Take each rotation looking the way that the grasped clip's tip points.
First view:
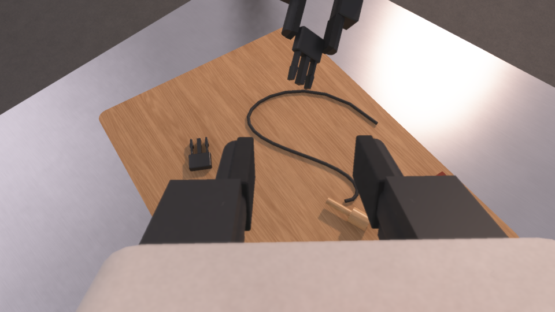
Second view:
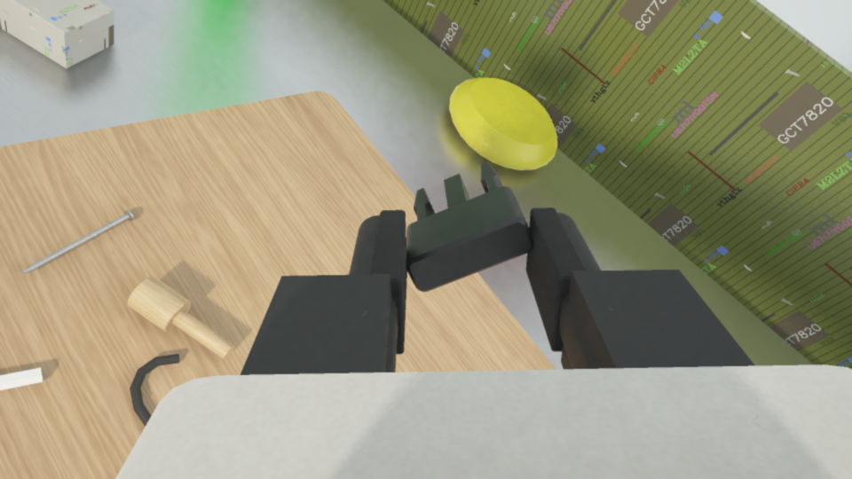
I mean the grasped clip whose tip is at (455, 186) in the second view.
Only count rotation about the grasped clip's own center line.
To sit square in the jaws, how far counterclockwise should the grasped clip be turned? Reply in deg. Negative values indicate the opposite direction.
-22.6
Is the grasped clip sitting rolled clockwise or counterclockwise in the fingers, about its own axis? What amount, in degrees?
counterclockwise, 22.6°
